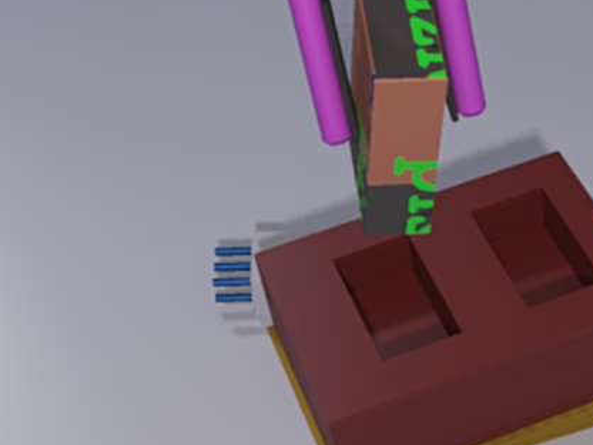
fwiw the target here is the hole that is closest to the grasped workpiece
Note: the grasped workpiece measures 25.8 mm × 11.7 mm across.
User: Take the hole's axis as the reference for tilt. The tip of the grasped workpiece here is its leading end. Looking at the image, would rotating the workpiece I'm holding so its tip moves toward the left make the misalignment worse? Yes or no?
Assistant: Yes
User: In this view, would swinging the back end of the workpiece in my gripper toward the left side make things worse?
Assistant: No
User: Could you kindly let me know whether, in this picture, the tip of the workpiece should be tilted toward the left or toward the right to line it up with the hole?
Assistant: The tip should be tilted toward the right.
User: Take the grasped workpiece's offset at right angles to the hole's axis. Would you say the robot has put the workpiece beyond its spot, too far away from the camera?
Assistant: No
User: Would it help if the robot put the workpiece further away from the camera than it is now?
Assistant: Yes
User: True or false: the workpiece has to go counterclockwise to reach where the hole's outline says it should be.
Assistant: True.
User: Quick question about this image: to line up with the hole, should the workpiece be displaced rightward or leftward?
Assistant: It should be displaced leftward.
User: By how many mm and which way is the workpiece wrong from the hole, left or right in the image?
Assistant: 2 mm right
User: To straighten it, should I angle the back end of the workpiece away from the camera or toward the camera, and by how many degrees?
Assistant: Away from the camera, 4.4 degrees
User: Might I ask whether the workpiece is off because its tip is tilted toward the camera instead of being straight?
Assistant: No
